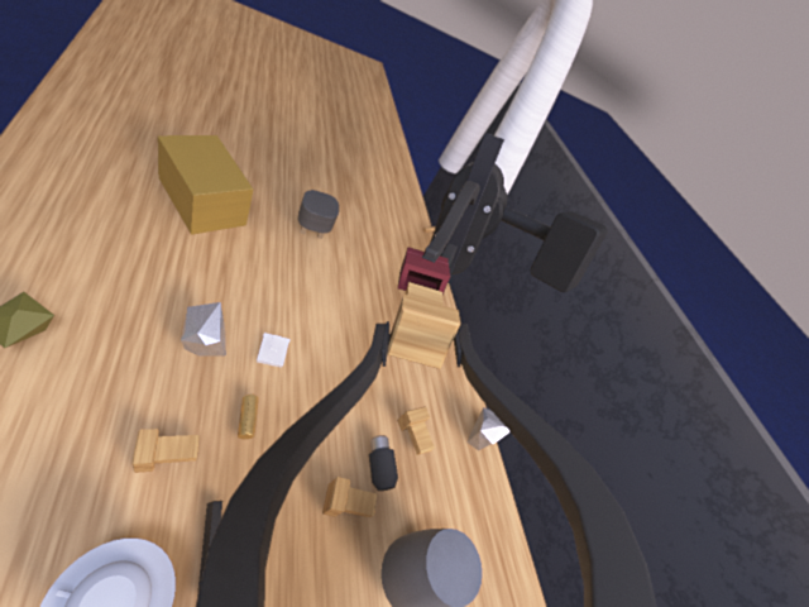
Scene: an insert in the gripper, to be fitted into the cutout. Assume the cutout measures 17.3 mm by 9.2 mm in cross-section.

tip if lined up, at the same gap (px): (423, 288)
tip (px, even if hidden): (422, 294)
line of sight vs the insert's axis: 27.6°
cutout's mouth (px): (423, 282)
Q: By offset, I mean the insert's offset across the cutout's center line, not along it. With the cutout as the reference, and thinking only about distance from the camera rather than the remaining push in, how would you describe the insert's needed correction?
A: Closer to the camera
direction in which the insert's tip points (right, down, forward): [0.06, -0.46, 0.89]
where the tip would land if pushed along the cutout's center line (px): (423, 288)
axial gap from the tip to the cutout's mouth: 0.0064 m
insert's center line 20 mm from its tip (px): (422, 315)
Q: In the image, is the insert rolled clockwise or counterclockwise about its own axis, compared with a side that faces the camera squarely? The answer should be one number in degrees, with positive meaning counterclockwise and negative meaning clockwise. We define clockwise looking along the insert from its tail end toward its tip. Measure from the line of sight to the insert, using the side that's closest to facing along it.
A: -16.9
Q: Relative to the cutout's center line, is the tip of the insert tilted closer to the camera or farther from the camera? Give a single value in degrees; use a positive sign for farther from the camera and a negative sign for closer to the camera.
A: 0.0
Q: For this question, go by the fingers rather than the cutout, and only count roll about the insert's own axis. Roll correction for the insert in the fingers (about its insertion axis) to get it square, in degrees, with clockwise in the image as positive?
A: -17.8°
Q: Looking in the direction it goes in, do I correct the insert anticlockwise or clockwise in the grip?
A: anticlockwise
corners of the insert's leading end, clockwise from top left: (409, 283), (440, 292), (435, 305), (405, 296)
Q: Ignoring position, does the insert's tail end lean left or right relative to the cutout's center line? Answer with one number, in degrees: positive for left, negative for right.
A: 0.0
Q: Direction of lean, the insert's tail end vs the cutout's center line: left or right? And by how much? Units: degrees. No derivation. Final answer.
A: 0.0°
